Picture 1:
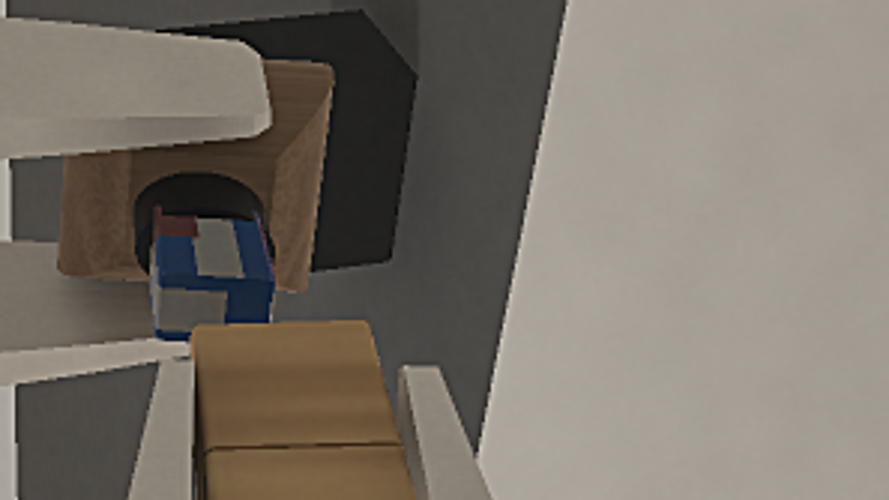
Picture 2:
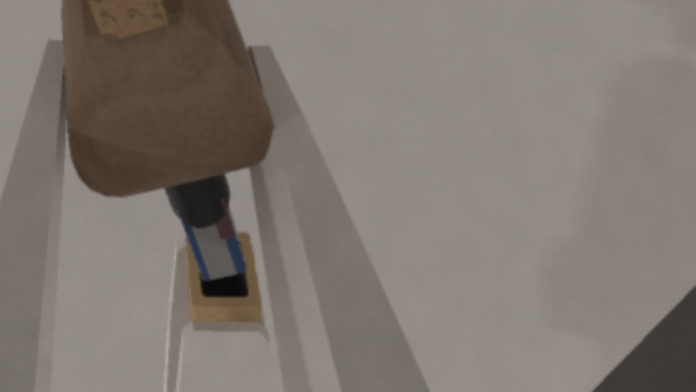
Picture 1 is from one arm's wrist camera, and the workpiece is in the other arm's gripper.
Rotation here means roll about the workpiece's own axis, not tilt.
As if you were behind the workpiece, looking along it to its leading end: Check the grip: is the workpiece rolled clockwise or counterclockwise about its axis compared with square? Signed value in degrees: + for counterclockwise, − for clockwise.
5

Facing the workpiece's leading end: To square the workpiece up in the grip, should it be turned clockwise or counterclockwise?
Counterclockwise
